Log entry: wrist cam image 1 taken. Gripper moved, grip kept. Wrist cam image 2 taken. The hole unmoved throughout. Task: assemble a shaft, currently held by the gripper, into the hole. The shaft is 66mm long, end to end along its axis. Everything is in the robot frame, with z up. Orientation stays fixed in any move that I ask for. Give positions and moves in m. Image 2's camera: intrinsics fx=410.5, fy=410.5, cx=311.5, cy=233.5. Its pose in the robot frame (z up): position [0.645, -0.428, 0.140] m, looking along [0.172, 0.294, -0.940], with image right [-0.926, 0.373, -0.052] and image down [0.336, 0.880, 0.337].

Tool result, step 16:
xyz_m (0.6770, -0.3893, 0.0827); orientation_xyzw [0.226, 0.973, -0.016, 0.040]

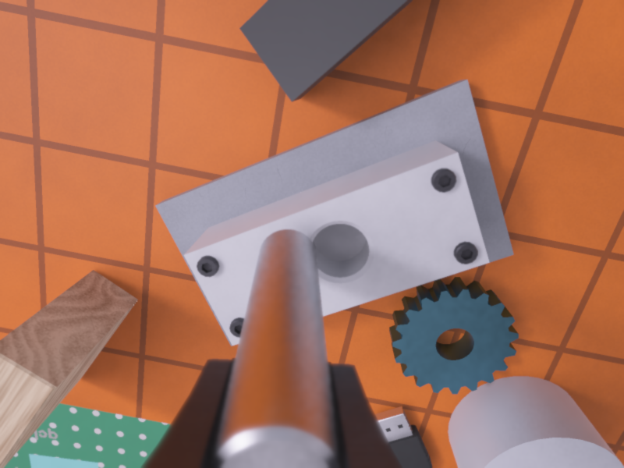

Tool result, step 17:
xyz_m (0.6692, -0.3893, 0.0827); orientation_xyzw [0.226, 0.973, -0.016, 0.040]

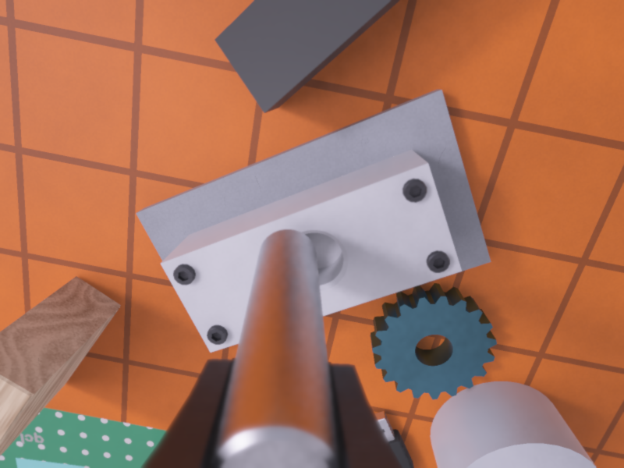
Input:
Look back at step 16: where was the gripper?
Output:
(0.6770, -0.3893, 0.0827)

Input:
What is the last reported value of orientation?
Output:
[0.226, 0.973, -0.016, 0.040]
